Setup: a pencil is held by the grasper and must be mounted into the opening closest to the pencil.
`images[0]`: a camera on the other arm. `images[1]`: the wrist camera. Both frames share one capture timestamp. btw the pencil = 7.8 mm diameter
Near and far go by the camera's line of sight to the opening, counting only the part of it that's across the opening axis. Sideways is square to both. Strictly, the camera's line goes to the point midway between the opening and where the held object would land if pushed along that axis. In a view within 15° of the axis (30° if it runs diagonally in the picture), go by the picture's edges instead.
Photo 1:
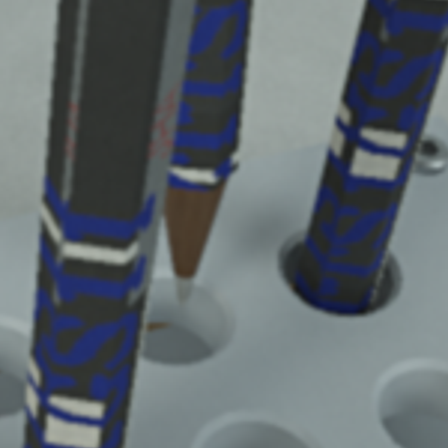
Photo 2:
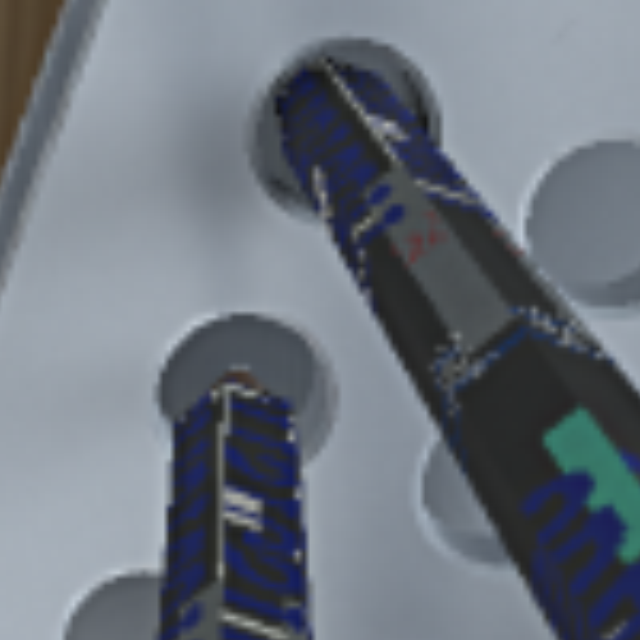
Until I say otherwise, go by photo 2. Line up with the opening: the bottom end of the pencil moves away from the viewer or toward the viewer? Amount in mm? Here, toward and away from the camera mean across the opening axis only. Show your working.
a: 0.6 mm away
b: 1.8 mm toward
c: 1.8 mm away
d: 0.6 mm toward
Photo 2: leading end at (238, 371), opening at (242, 398)
Photo 1: leading end at (182, 302), opening at (171, 315)
Let g be the gap along the axis, d the offset away from photo 2's camera, and s the offset to the right in photo 2
s ≈ 0.3 mm
In photo 2 it looks -1.7 mm out along the axis: 0.27 g + 0.96 d = -1.7
In photo 1 it looks 1.3 mm out along the axis: 0.67 g - 0.71 d - 0.23 s = 1.3
Solving: g = 0.1 mm, d = -1.8 mm
Final answer: c
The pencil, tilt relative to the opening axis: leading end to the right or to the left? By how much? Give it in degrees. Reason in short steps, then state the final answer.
Leading end at (238, 371)
30 mm back along its center line: (237, 510)
If it were straight, that would be at (288, 508)
The difference has a component of 48.0 px to the left
At about 18.77 px/mm, that's 48.0 / 18.77 = 2.6 mm
Its back end leans asin(2.6 / 30) = 5° that way, so its leading end points to the right
Final answer: Right, 5 deg
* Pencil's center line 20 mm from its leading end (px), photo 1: (195, 132)
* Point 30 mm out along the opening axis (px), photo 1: (214, 61)
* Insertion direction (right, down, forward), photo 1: [-0.06, 0.72, 0.69]
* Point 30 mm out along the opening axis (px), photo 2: (293, 540)
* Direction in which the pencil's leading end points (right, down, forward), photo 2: [0.09, -0.25, 0.96]
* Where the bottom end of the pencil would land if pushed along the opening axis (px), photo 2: (238, 370)
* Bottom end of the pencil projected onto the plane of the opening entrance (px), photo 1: (182, 304)
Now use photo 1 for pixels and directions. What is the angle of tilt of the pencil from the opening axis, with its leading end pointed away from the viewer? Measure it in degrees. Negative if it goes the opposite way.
-3
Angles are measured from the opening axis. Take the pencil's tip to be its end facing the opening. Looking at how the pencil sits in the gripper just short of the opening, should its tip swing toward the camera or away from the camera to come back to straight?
Its tip should swing 3° away from the camera.
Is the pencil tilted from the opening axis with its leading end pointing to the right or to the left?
Right
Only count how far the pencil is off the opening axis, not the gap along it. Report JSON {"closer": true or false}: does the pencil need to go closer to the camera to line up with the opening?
{"closer": true}
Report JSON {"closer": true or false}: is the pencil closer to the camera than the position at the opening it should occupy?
{"closer": false}
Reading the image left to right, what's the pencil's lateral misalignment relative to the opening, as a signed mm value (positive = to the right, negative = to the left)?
+0.9 mm
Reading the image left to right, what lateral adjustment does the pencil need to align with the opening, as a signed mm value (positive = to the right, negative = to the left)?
-0.9 mm
